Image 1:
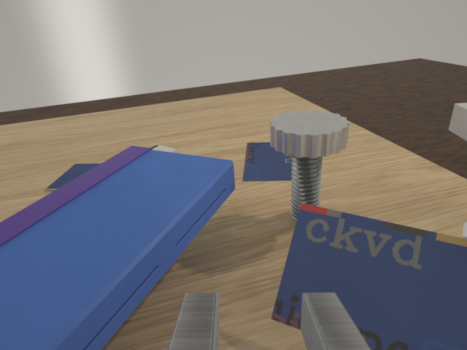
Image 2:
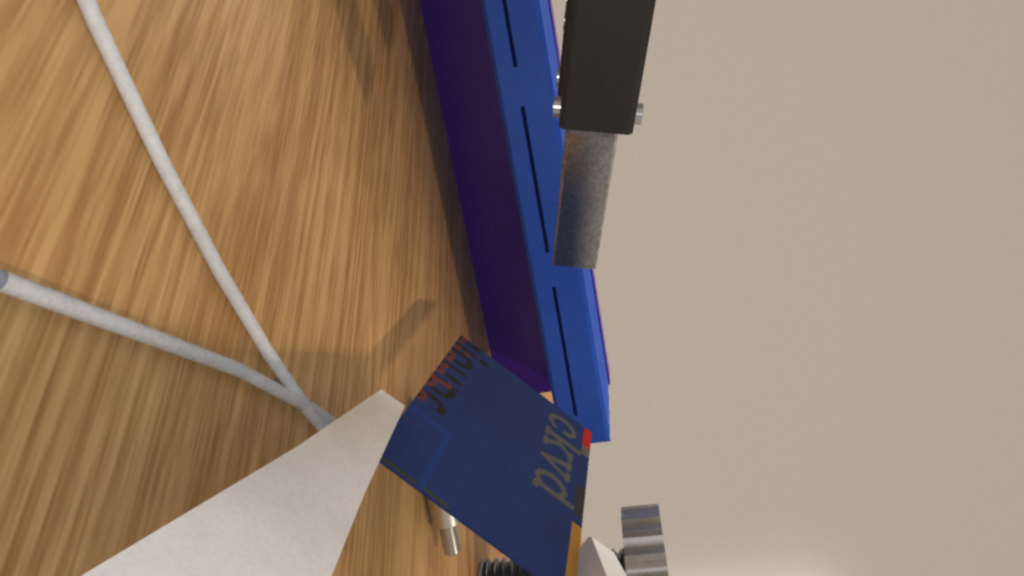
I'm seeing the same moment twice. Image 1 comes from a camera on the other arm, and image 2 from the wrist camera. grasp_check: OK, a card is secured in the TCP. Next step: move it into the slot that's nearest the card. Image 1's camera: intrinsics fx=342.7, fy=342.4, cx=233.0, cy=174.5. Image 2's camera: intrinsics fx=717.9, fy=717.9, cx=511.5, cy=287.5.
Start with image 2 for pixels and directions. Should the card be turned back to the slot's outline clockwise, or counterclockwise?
clockwise

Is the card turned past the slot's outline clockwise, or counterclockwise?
counterclockwise

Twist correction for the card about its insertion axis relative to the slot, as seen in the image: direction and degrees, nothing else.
clockwise 44°

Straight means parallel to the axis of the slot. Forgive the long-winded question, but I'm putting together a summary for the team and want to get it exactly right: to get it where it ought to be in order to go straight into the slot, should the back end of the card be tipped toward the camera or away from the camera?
Away

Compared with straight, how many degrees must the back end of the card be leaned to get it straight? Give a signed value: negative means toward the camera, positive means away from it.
+2°

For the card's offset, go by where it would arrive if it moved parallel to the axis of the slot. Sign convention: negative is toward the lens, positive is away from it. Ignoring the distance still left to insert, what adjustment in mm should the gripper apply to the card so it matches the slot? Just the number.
4.4

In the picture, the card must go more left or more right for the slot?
More right

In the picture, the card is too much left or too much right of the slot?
Too much left

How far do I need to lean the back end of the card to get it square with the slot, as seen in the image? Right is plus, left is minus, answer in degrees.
2°

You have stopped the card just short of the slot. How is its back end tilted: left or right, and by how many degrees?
Left, 2°
